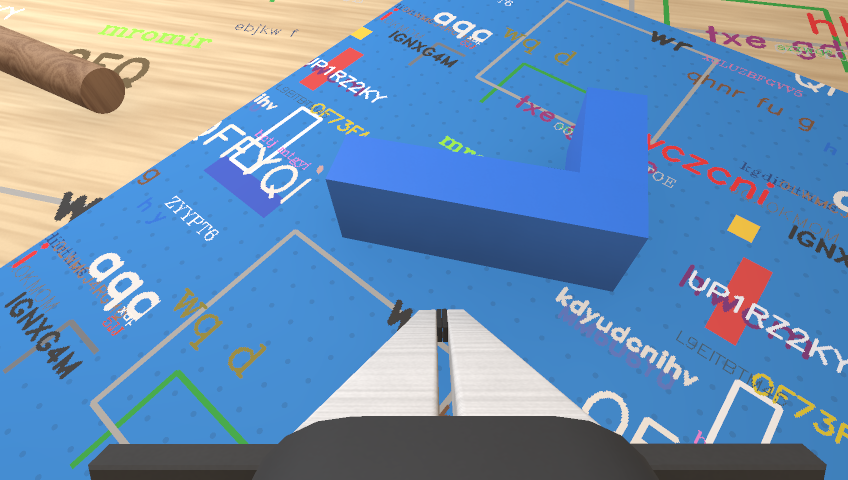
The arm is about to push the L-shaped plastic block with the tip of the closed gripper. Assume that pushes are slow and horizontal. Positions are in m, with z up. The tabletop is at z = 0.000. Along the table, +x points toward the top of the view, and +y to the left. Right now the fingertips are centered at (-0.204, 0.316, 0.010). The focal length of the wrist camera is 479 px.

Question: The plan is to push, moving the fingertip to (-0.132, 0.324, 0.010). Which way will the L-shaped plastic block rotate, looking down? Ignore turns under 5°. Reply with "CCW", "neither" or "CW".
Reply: CW

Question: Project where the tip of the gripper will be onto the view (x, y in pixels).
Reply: (419, 154)

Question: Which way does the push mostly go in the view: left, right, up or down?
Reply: up
